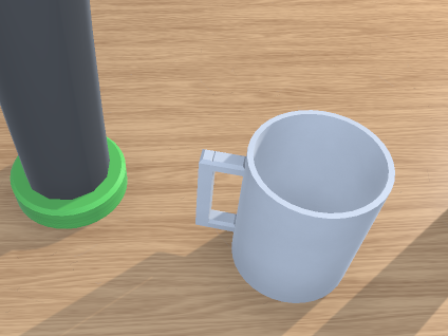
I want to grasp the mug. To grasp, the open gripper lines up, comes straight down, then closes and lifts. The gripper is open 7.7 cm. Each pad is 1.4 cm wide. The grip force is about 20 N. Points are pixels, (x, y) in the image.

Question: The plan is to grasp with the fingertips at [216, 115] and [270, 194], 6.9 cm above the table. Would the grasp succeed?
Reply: Yes
